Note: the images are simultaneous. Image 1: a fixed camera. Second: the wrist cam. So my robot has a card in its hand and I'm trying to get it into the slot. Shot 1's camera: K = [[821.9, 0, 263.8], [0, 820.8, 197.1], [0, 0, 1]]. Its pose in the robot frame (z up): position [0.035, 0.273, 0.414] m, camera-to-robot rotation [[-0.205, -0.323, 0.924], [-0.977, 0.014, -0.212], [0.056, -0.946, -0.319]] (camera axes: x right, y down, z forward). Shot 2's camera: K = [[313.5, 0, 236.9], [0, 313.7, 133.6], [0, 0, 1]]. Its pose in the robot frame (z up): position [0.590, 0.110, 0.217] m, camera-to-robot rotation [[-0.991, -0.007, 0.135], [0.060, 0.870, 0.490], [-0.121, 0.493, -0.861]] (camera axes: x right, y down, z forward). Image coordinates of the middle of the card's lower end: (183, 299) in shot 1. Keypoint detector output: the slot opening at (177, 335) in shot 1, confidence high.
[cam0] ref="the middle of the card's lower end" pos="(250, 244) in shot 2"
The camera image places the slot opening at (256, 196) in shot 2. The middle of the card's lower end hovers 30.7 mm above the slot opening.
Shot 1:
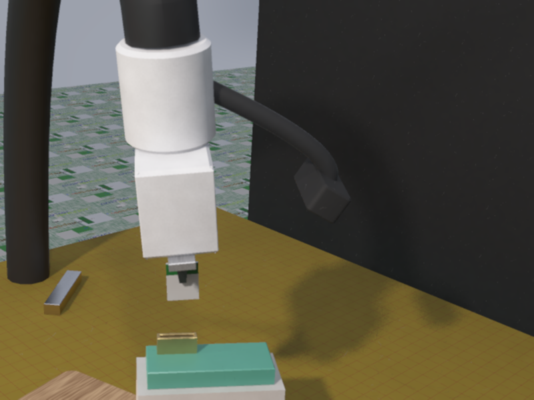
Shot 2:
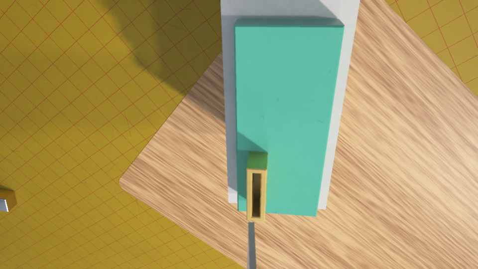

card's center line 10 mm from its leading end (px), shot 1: (182, 288)
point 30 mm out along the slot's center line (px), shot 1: (177, 300)
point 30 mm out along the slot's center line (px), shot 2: (250, 250)
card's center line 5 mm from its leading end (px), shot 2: (250, 256)
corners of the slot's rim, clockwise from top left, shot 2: (252, 173), (260, 174), (259, 217), (251, 217)
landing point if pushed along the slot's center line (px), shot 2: (256, 189)
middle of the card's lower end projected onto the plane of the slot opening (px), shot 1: (182, 335)

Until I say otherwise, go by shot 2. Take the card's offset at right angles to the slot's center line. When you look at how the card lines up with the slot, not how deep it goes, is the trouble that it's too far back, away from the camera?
No

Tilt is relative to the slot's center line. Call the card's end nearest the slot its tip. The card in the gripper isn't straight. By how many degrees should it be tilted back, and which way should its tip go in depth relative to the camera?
3°, tip away from the camera

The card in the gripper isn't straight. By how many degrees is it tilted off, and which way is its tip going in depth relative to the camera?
3°, tip toward the camera

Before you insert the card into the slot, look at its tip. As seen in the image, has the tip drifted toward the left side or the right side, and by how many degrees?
The left side, 7 degrees

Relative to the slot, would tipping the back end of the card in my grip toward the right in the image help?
No
